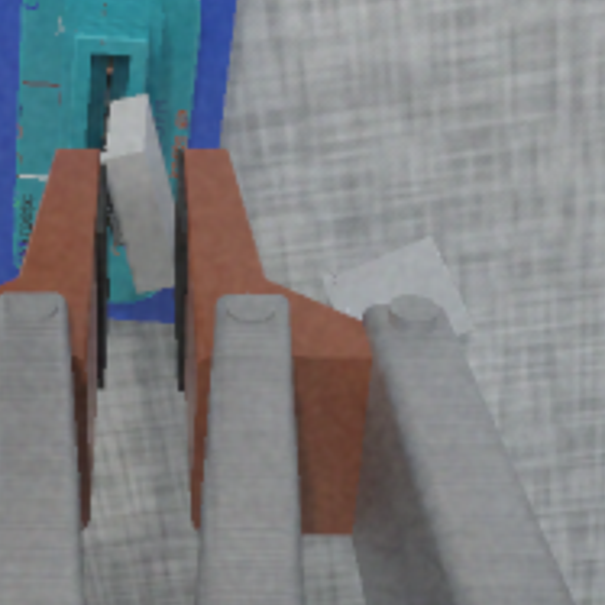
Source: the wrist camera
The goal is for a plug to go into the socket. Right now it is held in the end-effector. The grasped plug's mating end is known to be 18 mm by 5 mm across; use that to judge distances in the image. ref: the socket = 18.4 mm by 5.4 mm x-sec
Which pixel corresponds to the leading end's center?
[143, 155]
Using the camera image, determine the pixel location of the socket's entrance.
[106, 115]
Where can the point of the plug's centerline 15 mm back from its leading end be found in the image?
[141, 205]
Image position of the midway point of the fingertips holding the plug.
[141, 224]
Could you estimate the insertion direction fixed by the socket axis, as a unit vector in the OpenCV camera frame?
[0.04, -0.47, 0.88]
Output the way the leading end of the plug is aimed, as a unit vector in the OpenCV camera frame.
[0.06, -0.47, 0.88]
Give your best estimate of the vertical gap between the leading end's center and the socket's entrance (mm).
4
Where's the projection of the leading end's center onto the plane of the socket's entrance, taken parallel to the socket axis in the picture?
[143, 142]
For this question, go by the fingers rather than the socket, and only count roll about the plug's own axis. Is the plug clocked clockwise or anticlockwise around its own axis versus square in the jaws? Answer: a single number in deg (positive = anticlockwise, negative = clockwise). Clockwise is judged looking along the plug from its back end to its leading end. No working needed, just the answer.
13
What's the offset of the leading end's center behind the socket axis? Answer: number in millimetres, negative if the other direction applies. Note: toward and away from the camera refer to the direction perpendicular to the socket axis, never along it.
4
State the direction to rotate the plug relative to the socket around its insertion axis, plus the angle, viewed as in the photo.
clockwise, 18°
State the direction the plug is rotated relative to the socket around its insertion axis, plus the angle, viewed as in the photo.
counterclockwise, 18°
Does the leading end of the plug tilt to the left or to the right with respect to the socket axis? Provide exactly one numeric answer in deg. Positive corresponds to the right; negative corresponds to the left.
1
